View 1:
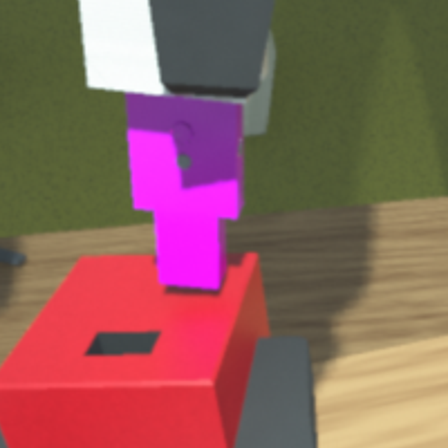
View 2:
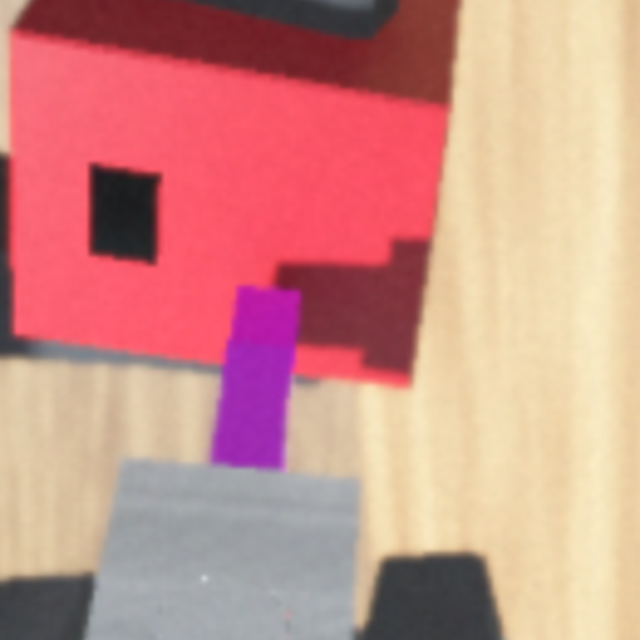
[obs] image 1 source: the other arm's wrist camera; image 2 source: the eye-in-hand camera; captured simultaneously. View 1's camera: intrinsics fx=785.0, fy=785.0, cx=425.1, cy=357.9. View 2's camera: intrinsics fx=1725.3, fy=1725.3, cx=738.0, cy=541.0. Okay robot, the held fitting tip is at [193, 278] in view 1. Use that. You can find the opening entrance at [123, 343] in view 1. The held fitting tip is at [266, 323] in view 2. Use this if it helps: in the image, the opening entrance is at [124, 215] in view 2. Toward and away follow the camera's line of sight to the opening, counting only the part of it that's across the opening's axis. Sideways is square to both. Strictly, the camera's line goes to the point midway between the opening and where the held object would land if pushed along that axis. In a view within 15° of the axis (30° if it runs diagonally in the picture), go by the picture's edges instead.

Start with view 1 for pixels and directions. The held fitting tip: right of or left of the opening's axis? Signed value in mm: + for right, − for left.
9

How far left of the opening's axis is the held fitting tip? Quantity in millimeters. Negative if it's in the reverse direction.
-9

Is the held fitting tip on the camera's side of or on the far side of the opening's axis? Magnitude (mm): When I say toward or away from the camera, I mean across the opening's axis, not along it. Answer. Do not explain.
8 mm to the far side

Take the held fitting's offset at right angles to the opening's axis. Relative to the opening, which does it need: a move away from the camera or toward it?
toward

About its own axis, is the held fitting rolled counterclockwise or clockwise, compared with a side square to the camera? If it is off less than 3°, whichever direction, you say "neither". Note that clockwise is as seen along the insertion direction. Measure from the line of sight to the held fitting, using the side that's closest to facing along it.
Clockwise

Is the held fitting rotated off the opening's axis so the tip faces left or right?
Left

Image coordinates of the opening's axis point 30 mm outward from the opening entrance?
[45, 62]

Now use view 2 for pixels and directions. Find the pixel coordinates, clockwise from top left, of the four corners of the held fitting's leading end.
[237, 282], [300, 290], [294, 363], [234, 356]

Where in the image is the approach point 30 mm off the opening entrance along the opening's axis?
[25, 458]

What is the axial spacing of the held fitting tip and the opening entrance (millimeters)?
2

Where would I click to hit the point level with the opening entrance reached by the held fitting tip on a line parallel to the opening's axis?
[270, 308]

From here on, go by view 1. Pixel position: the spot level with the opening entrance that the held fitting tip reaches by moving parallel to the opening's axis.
[196, 294]
